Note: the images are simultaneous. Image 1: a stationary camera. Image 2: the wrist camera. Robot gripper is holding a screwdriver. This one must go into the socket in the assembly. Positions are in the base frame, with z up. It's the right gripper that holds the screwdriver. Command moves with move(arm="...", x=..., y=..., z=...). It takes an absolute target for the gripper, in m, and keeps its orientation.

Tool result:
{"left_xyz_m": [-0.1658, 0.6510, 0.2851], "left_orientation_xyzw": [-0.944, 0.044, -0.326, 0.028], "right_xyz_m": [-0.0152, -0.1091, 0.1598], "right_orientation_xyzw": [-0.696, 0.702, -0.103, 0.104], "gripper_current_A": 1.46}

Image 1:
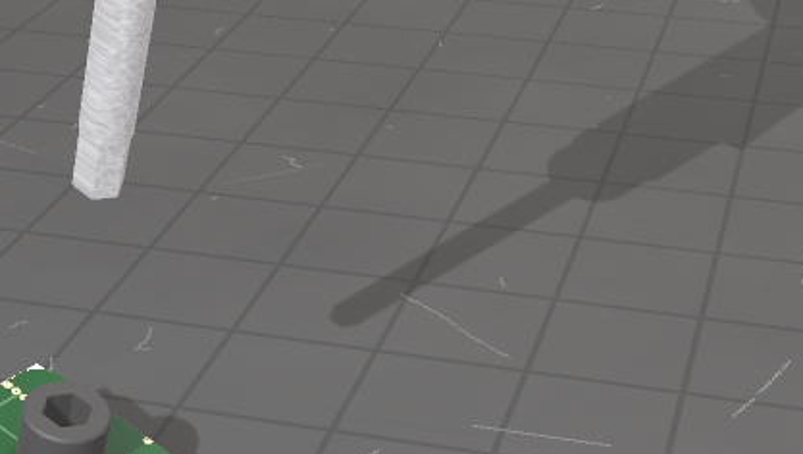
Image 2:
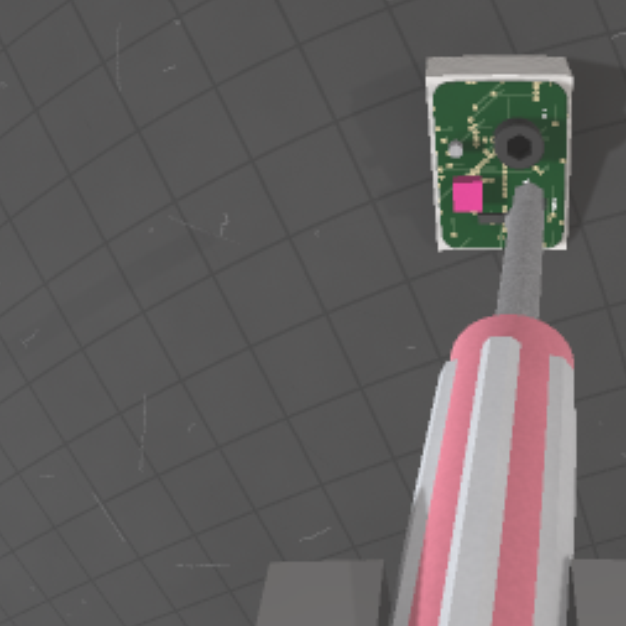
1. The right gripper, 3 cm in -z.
move(arm="right", x=-0.0152, y=-0.1091, z=0.1298)

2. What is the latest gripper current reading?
1.46 A
